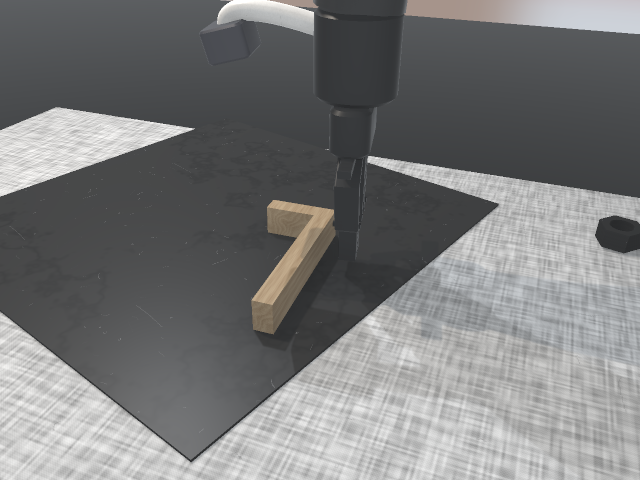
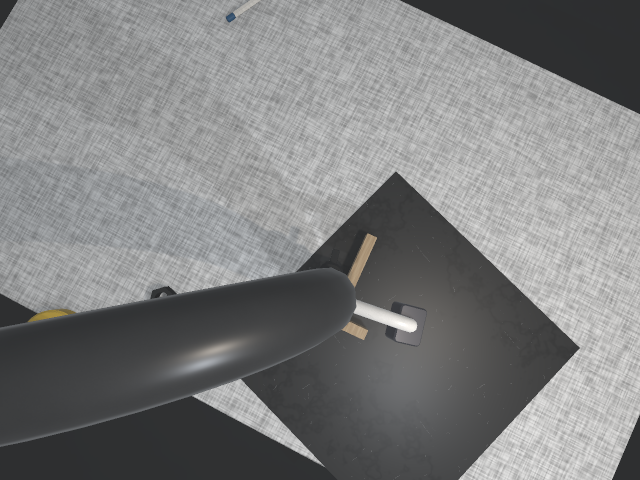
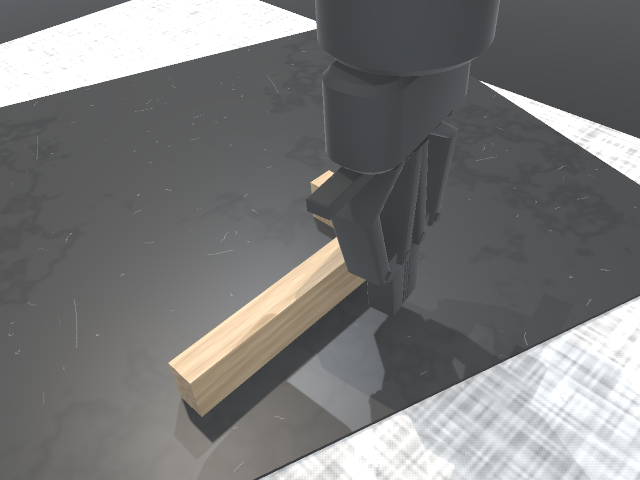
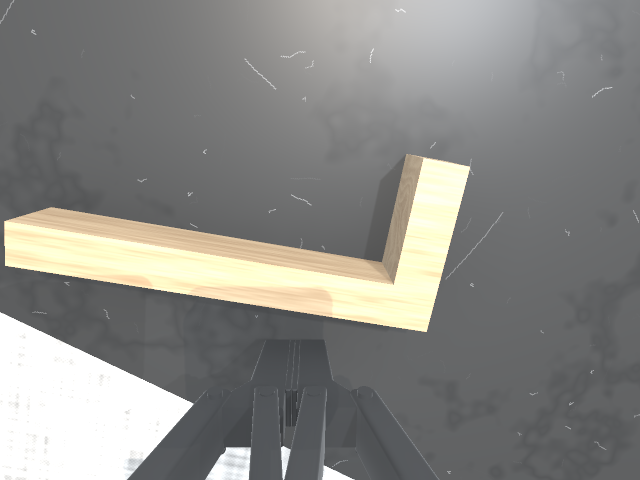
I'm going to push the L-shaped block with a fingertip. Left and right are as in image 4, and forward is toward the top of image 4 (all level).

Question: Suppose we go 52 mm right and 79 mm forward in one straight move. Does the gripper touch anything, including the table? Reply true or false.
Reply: true
